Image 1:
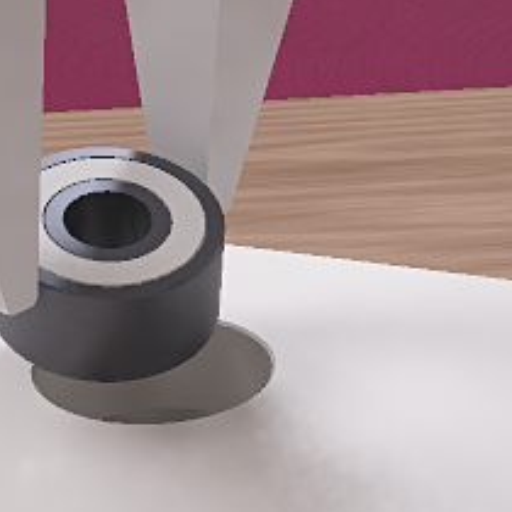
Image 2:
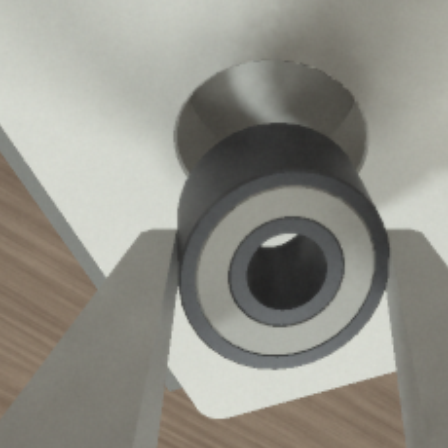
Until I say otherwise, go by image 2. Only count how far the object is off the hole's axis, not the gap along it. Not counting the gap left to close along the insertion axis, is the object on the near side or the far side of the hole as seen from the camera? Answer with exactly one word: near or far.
far
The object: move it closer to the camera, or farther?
Closer
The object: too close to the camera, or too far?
Too far
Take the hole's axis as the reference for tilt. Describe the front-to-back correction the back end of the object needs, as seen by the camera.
Leaning away from the camera
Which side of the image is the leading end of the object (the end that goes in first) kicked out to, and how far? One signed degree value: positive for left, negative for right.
8.8°
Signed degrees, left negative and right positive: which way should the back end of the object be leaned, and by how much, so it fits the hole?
-8.8°
